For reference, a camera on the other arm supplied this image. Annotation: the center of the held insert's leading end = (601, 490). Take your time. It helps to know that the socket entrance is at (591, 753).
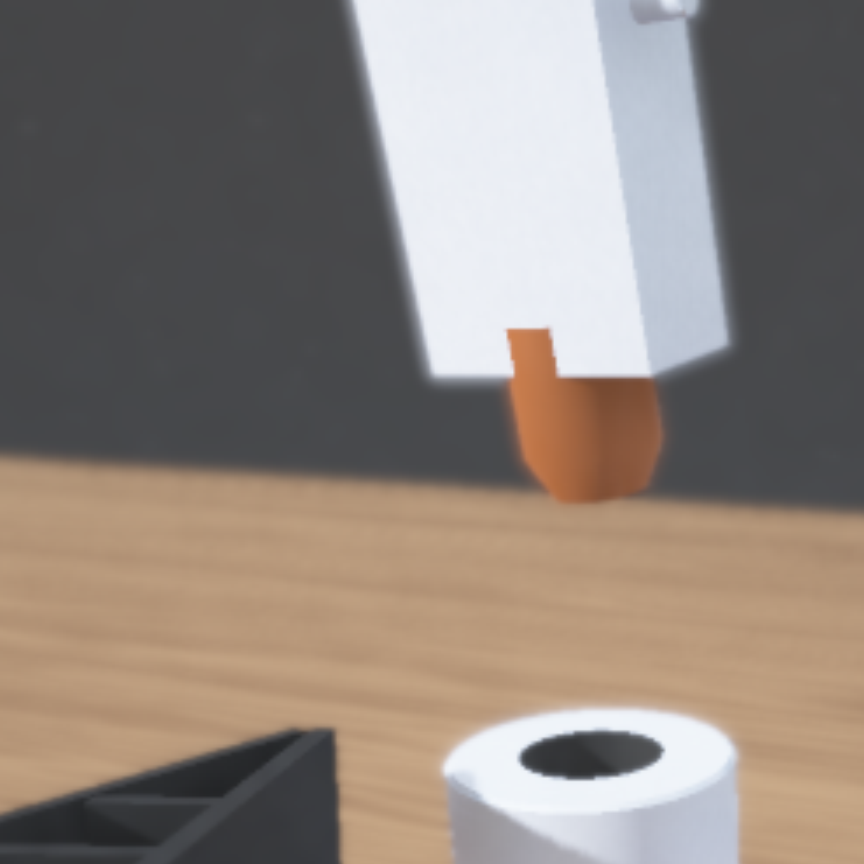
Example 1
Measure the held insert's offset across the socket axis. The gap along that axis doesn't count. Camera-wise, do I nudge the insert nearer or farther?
farther

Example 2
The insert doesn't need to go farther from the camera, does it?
Yes, it does.

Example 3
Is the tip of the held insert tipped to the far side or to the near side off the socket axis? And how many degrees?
far side, 3.9°

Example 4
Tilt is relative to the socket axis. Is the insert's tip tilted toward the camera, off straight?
No.

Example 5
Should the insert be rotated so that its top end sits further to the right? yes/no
yes

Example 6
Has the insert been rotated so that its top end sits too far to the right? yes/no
no
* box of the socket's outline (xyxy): [518, 730, 663, 779]
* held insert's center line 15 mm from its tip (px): (561, 260)
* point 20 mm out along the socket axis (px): (575, 483)
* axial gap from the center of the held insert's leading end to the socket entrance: 20 mm
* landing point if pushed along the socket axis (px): (615, 770)
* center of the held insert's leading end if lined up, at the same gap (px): (575, 481)
